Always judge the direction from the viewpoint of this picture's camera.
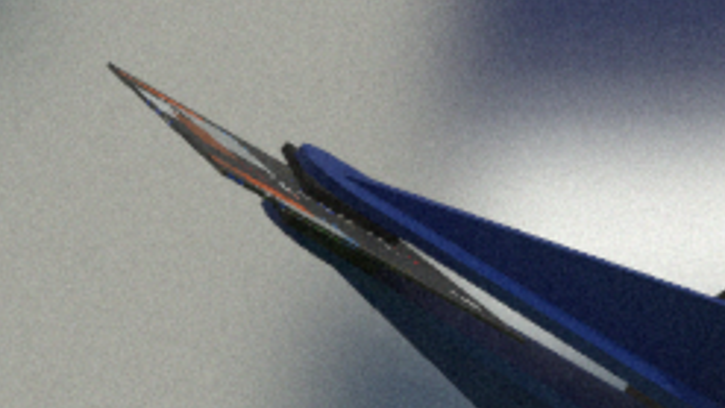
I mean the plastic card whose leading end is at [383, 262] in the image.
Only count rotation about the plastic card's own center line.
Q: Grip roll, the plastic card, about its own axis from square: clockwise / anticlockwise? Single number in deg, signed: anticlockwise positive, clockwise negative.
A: 2
